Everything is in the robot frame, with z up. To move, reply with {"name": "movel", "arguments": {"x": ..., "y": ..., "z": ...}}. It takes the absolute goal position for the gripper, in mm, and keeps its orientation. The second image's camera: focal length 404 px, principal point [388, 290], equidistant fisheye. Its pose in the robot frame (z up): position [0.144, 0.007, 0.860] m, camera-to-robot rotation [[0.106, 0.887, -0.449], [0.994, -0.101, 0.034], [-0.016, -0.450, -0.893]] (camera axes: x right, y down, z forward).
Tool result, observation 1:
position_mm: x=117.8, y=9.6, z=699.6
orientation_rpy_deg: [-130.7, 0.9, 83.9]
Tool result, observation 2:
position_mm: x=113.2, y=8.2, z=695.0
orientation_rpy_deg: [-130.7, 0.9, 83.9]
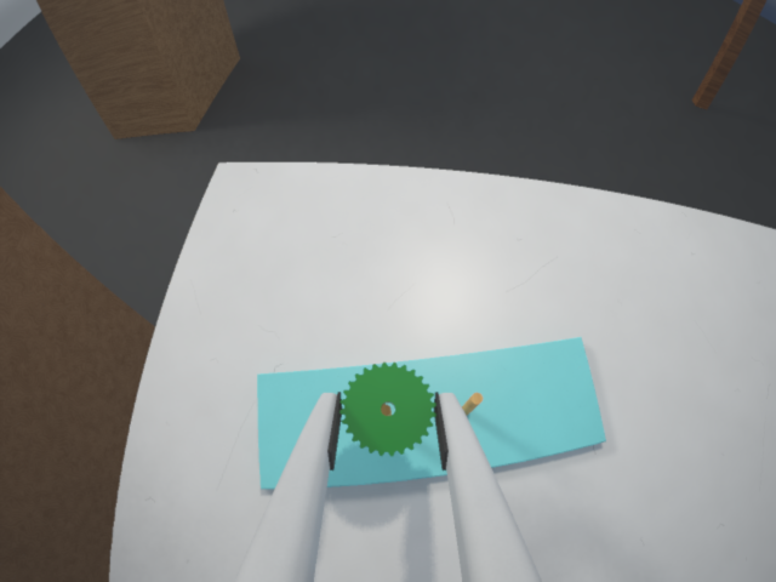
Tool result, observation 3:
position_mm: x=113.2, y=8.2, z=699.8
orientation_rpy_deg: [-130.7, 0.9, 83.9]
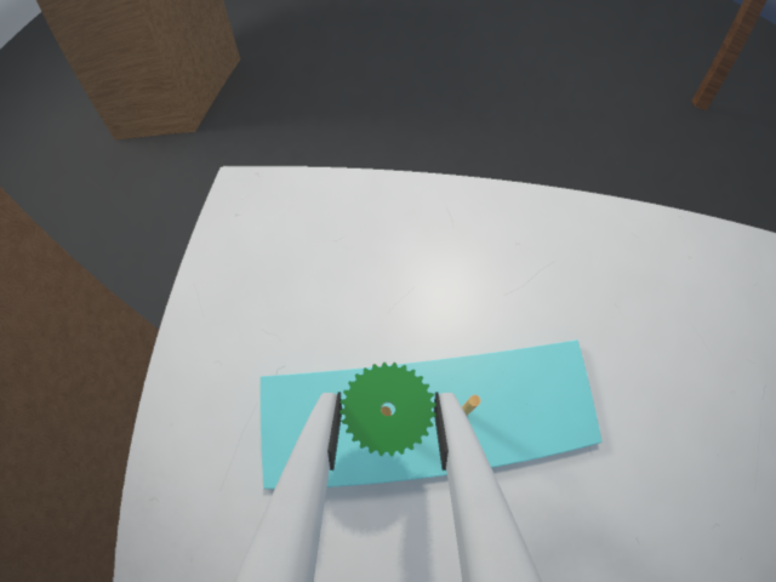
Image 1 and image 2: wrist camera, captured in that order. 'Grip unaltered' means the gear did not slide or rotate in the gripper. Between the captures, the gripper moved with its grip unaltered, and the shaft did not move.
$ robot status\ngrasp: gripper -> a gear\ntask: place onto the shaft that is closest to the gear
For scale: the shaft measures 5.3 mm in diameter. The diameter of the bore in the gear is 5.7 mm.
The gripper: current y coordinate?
8.2
